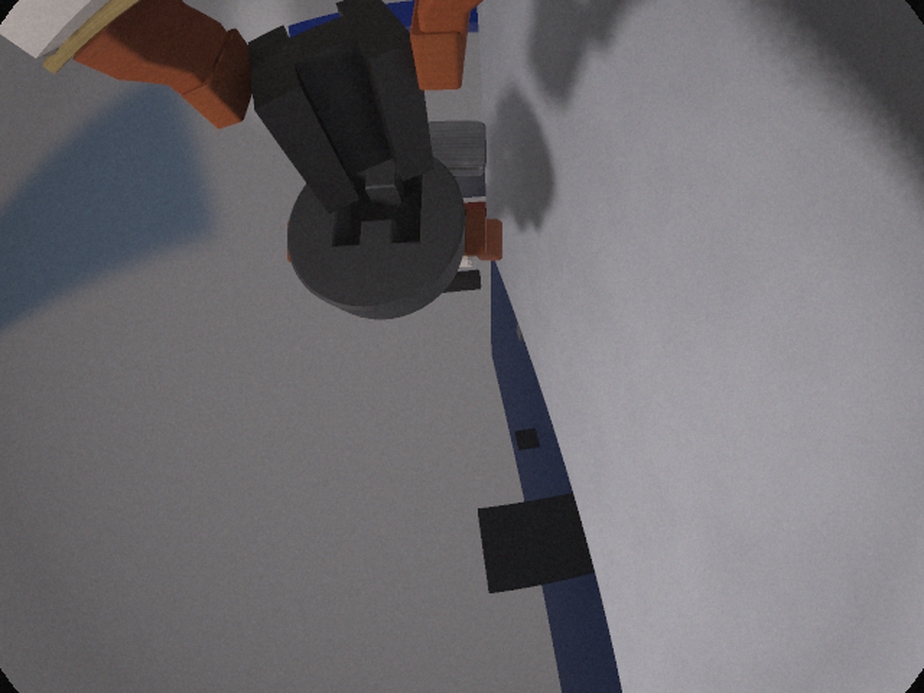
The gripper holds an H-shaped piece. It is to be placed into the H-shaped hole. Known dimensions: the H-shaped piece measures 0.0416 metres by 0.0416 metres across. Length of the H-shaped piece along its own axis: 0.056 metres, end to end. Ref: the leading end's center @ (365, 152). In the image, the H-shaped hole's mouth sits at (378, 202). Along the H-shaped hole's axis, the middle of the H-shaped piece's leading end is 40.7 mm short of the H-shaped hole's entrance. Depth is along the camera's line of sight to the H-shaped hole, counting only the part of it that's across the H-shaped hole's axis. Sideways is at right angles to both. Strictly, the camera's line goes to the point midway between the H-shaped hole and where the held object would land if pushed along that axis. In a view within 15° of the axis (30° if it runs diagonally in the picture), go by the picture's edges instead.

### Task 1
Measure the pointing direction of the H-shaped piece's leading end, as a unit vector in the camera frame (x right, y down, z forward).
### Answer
[0.01, 0.13, 0.99]
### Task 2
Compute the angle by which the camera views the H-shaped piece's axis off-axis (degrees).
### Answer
42
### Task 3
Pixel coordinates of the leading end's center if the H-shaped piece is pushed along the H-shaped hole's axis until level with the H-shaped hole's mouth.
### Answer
(386, 197)
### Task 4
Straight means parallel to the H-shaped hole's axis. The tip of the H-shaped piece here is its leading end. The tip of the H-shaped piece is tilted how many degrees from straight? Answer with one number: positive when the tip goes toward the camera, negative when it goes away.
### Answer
+4°
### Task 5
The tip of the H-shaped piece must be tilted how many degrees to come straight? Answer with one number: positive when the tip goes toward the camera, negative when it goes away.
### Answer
-4°
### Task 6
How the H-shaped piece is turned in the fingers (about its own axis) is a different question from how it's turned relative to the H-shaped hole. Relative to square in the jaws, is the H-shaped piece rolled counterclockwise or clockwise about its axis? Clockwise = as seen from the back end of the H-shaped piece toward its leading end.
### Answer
Counterclockwise
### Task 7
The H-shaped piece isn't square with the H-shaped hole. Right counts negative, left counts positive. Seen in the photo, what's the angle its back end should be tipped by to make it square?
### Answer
2°
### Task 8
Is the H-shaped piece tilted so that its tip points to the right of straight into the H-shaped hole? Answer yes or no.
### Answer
no
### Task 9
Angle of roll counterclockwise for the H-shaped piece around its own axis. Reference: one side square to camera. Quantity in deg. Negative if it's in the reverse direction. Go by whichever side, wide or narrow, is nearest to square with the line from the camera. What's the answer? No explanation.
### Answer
1
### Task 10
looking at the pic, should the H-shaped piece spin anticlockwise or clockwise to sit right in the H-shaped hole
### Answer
clockwise
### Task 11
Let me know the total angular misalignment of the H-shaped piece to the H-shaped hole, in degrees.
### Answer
4
